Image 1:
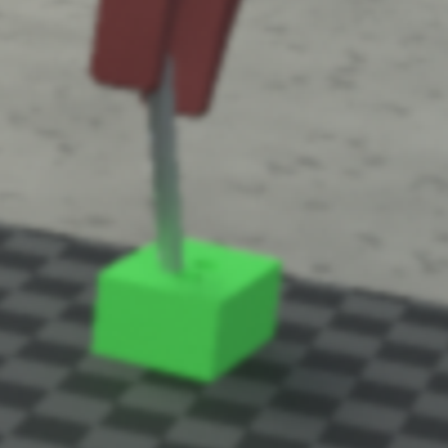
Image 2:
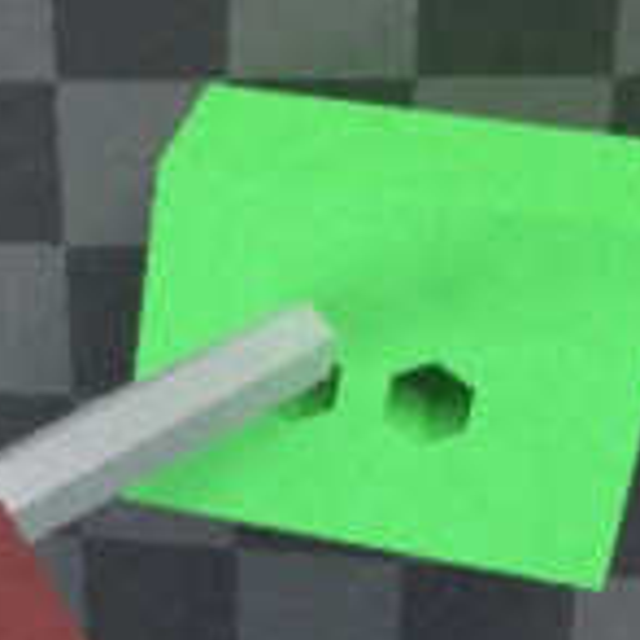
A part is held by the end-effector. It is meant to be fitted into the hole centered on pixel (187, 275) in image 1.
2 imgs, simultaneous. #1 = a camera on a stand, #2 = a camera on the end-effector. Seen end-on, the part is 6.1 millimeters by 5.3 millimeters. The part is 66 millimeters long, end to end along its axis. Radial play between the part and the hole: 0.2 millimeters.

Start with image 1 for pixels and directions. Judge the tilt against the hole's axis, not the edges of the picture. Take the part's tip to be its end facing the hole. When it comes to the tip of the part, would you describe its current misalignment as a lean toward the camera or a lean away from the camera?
Away
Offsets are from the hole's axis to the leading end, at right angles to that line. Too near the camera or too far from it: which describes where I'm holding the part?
Too far from it.
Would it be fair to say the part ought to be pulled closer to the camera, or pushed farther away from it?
pulled
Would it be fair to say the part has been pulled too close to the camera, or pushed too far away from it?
pushed
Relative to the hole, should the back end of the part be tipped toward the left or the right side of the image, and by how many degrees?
Toward the right side, 7 degrees
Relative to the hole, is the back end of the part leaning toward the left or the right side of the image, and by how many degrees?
Toward the left side, 7 degrees
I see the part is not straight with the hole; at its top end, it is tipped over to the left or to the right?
It is tipped to the left.
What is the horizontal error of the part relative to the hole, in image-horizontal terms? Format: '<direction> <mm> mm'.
left 3.5 mm
